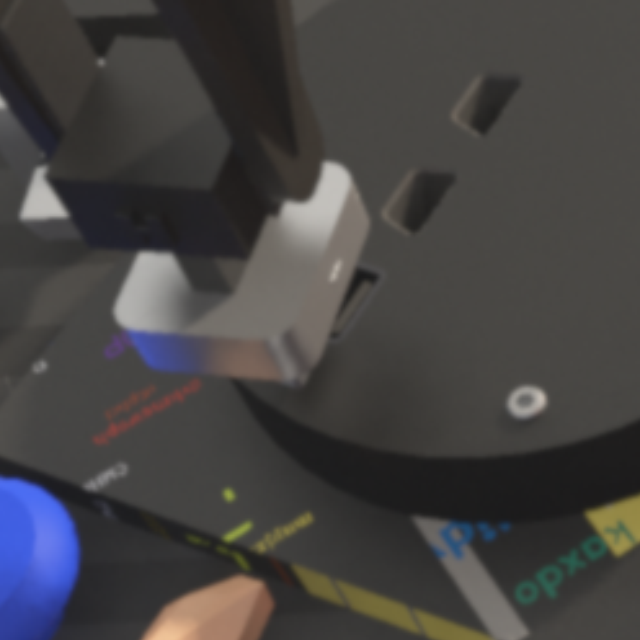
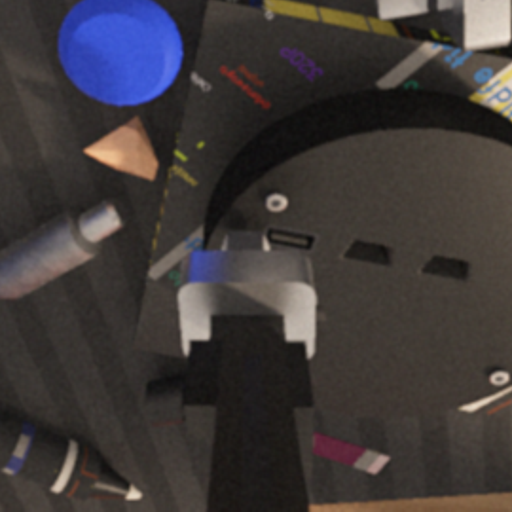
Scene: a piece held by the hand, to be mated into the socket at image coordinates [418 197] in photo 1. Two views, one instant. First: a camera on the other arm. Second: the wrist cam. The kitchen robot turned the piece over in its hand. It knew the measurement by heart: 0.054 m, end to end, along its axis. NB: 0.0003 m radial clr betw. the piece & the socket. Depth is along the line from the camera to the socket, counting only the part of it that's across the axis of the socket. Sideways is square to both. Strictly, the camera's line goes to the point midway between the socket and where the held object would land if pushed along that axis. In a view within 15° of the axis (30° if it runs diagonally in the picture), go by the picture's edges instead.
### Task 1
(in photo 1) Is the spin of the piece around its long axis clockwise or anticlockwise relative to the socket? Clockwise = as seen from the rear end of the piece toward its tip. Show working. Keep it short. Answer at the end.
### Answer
Across its tip, its midline runs from x=276, y=351 to x=315, y=354
Matched to the socket, that would run from x=278, y=347 to x=313, y=358
So it's rolled about 15° anticlockwise
=> Anticlockwise
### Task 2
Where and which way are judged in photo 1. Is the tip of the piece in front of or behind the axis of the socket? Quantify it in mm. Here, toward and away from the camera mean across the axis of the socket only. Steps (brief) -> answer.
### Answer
Photo 1: tip at x=295, y=353, socket at x=418, y=197
Photo 2: tip at x=245, y=240, socket at x=369, y=254
Let g be the gap along the axis, d the offset away from photo 1's camera, and s the offset to the right in photo 1
s ≈ -25.7 mm
In photo 1 it looks -15.0 mm out along the axis: 0.67 g + 0.74 d + 0.05 s = -15.0
In photo 2 it looks -8.9 mm out along the axis: 0.7 g - 0.27 d + 0.66 s = -8.9
Solving: g = 3.2 mm, d = -21.5 mm
=> In front, 21.5 mm
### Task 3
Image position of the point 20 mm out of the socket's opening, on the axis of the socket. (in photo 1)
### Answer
x=384, y=113
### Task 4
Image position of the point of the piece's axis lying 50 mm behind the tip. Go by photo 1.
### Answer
x=172, y=129
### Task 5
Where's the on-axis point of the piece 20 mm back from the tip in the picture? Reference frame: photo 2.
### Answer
x=246, y=300
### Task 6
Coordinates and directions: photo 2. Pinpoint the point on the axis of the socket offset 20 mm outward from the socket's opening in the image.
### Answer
x=385, y=314
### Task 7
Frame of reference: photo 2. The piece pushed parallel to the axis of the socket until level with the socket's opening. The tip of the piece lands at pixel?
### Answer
x=245, y=231
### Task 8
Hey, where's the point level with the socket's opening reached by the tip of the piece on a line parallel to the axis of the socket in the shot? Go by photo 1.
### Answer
x=302, y=365
